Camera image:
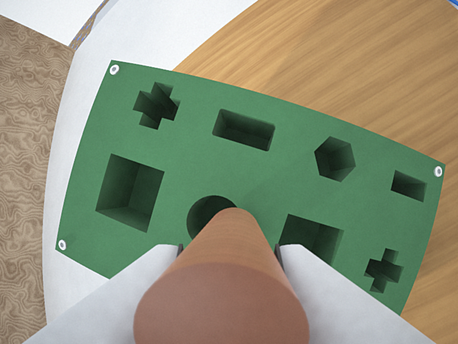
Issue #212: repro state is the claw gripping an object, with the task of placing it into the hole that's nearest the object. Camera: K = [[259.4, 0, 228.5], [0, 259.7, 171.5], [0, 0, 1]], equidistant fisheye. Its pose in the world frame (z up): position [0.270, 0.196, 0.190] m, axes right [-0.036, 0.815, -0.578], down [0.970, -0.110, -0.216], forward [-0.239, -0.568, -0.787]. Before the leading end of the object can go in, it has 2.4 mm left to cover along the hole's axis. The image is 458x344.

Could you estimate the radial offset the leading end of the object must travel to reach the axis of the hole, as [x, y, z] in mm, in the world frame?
[-3.3, -6.8, 4.9]

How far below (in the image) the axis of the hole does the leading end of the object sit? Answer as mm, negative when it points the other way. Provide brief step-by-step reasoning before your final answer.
Tip at [233, 233], hole at [214, 223]
Gap along the axis ≈ 2.4 mm
Pushed straight in, it lands at [233, 232]
Its miss has a component of 8.3 px down in the image
Scale that way ≈ 2.35 px/mm
Offset = 8.3 / 2.35 = 3.5 mm
=> 3.5

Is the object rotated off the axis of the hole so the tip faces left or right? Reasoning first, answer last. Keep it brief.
Tip at [233, 233]
50 mm back along its center line: [228, 271]
If it were straight, that would be at [222, 271]
The difference has a component of 6.9 px right
At about 4.55 px/mm, that's 6.9 / 4.55 = 1.5 mm
Its back end leans asin(1.5 / 50) = 2° that way, so its tip points left
=> left

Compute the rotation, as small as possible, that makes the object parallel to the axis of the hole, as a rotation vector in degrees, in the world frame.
[2, 0, 0]

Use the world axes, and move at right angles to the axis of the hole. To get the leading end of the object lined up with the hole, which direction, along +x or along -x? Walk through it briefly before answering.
Move right ≈ -8.3 mm, along [-0.02, 0.85, -0.52]
Move down in the image ≈ -3.5 mm, along [0.98, -0.07, -0.17]
x: -8.3 × -0.02 + -3.5 × 0.98 = -3.3 mm
=> -x
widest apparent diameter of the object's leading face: 52 px
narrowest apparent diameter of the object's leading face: 50 px
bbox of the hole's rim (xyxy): [186, 195, 242, 251]
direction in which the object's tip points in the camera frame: [0.04, 0.06, 1.00]
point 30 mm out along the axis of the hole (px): [201, 236]
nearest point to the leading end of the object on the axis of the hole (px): [213, 224]
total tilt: 2°
